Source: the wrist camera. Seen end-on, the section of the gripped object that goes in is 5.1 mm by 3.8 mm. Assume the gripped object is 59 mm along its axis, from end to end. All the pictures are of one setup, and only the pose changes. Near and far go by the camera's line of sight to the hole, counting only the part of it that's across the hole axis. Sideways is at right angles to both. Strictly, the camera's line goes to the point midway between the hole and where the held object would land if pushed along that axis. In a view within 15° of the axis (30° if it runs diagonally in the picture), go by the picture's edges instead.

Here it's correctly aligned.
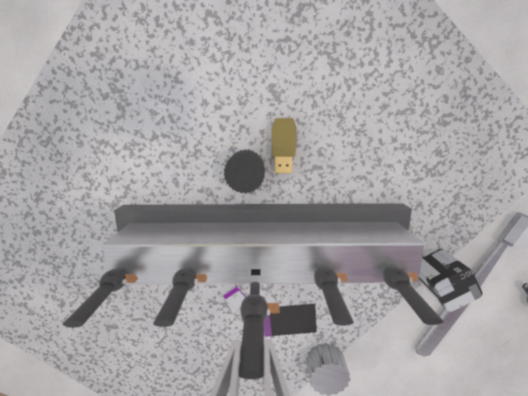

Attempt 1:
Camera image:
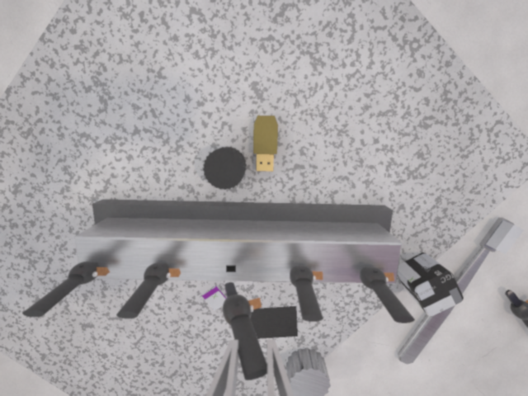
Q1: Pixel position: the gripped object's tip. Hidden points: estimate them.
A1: (228, 283)

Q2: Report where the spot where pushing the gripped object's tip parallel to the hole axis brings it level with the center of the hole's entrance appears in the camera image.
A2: (230, 273)

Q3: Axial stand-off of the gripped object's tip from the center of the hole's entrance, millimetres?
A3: 11.6 mm

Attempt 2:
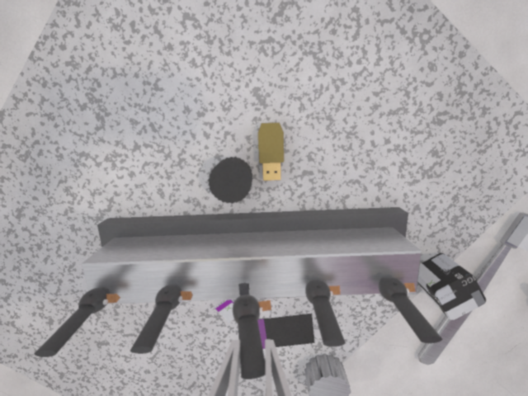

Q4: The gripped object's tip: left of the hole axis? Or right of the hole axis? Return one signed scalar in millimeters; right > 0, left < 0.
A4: -0.7

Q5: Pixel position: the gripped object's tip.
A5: (243, 284)

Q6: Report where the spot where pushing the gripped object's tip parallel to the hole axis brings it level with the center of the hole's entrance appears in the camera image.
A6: (243, 281)

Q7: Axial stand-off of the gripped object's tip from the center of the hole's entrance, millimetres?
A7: 2.4 mm

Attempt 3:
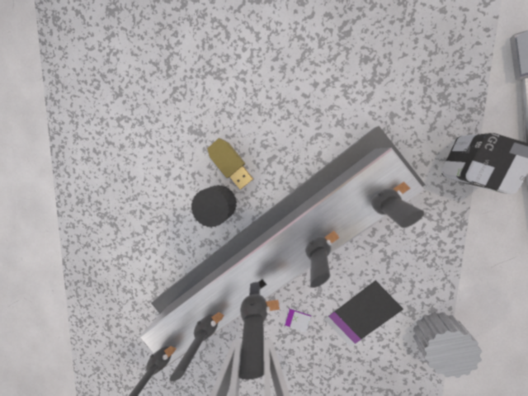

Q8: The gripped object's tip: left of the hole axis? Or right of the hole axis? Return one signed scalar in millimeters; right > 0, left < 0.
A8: -3.3

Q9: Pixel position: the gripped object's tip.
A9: (255, 283)

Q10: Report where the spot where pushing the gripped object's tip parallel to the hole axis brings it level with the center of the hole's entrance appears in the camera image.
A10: (256, 279)

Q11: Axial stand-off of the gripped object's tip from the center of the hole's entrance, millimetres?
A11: 4.3 mm

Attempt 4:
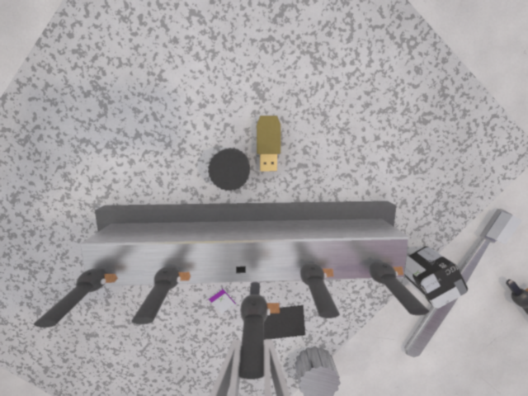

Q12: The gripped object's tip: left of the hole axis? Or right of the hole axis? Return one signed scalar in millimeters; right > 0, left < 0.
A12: +8.4

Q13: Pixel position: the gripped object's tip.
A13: (255, 283)

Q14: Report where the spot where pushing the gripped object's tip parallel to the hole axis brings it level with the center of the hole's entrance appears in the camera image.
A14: (255, 275)

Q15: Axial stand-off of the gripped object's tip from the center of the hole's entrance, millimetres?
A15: 9.1 mm
